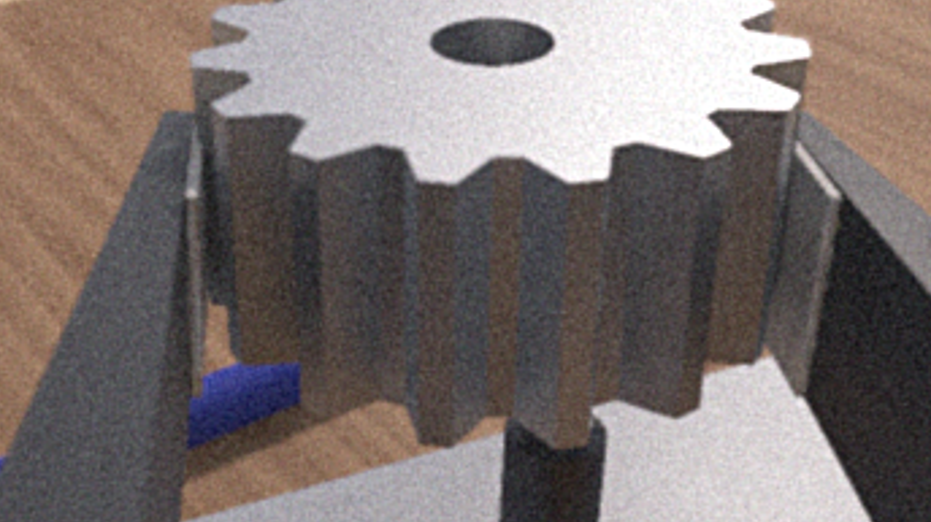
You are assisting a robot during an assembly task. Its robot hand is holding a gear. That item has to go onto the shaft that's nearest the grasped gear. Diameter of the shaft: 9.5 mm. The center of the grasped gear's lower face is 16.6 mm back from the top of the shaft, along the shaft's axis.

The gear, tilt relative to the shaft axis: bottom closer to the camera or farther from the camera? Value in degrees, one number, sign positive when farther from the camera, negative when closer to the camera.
2
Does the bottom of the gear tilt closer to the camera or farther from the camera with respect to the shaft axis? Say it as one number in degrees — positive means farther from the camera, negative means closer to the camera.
2
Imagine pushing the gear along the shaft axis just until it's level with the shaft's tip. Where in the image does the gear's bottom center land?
(478, 439)
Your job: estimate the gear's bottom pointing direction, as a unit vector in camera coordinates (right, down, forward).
[0.05, 0.86, 0.51]
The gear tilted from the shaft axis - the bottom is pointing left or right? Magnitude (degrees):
1° right
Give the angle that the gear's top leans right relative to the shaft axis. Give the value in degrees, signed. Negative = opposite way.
-1
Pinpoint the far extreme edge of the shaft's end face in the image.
(557, 398)
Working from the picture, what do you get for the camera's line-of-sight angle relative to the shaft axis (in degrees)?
56
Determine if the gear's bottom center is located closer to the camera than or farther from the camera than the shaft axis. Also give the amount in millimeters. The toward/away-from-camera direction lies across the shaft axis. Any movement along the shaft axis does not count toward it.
4 mm closer
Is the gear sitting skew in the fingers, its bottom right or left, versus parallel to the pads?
Right
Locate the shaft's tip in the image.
(556, 418)
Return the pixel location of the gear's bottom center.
(486, 280)
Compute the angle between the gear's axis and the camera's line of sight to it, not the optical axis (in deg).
58
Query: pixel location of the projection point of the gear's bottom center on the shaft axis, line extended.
(569, 260)
